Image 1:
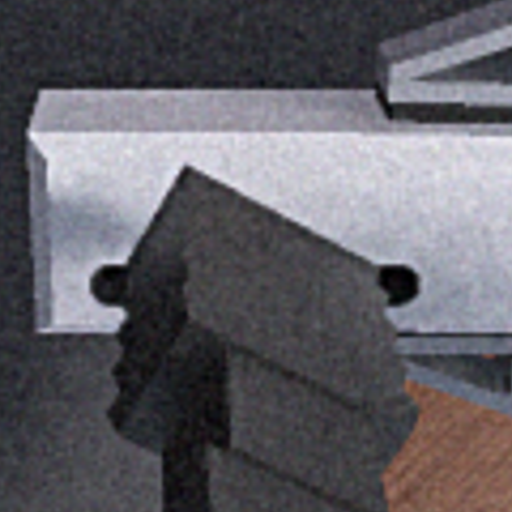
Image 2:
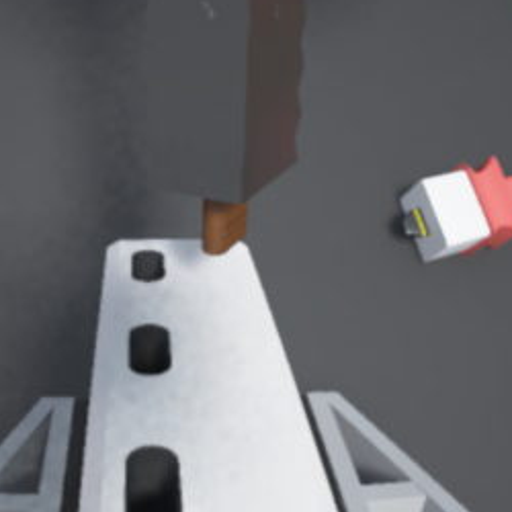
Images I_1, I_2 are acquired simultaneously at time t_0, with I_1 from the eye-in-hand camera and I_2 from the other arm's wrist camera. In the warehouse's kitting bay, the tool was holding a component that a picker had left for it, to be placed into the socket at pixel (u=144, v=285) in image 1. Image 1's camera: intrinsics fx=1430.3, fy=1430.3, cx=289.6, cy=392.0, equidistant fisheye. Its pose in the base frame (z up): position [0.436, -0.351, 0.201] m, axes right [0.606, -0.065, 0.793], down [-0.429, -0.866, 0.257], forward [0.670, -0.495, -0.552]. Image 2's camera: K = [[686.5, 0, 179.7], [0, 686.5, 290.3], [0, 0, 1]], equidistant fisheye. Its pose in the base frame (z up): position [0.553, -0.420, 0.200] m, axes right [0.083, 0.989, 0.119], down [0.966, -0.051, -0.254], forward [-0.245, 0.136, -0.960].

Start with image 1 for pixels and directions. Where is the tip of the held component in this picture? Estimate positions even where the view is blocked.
[248, 228]
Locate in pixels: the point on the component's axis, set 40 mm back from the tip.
[268, 462]
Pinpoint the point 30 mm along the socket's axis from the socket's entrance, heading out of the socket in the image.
[133, 444]
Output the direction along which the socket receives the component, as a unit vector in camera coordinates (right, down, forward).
[-0.06, -0.49, 0.87]
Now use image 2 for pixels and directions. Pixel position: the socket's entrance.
[148, 265]
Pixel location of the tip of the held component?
[224, 242]
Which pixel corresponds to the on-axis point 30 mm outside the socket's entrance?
[148, 44]
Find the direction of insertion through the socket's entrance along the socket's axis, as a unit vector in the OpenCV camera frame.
[-0.01, 0.90, 0.44]
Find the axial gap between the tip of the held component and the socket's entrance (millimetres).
7 mm
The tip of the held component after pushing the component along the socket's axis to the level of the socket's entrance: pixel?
[222, 296]
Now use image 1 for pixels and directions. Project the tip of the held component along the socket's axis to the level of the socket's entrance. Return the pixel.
[245, 199]
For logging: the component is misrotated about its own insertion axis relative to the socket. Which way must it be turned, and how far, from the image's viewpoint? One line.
counterclockwise 29.3 degrees
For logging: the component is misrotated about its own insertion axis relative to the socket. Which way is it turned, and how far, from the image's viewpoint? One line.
clockwise 29.3 degrees
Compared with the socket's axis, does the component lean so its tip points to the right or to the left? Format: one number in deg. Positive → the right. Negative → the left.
0.0
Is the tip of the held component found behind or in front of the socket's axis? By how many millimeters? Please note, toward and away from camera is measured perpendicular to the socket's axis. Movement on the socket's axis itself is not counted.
In front, 9 mm
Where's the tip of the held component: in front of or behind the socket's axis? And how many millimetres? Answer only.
In front, 9 mm
